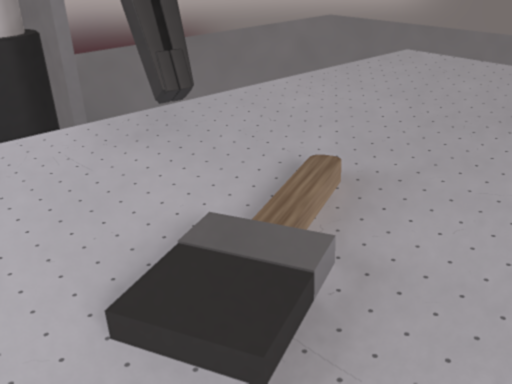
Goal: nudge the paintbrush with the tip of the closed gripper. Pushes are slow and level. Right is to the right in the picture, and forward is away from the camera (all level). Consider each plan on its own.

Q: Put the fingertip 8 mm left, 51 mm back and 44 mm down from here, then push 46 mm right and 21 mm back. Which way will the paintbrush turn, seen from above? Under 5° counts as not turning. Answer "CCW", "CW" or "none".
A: none

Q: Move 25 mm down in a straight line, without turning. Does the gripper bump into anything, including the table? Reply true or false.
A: false

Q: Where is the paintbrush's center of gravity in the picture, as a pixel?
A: [259, 249]

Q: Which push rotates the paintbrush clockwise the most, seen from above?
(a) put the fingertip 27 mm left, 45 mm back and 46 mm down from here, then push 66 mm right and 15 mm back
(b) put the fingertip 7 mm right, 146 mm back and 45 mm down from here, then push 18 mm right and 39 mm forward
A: (a)

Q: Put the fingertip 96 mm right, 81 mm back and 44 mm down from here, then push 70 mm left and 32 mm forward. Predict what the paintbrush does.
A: It slides, and turns counterclockwise by about 20° (seen from above).

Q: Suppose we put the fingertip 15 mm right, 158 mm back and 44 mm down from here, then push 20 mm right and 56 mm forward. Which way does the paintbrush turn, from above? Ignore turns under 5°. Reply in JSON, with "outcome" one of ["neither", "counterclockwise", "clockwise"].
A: {"outcome": "neither"}
